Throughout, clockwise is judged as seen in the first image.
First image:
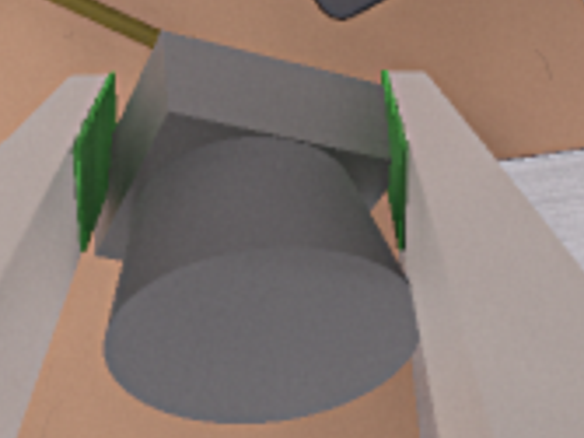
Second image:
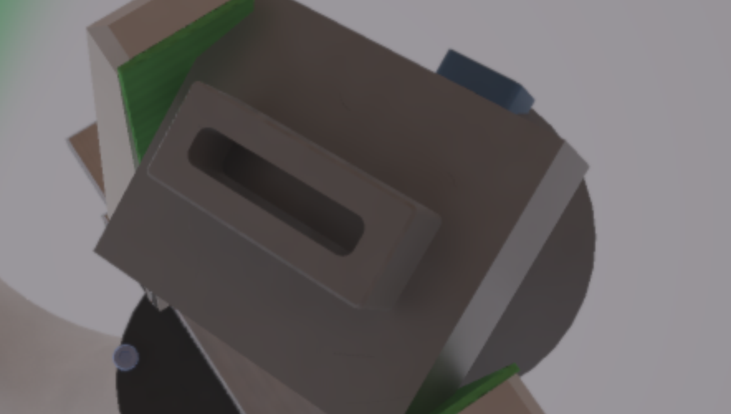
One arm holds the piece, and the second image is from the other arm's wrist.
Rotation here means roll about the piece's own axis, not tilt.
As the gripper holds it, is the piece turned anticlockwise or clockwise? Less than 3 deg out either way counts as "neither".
Clockwise

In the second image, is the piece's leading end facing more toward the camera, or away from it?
Toward
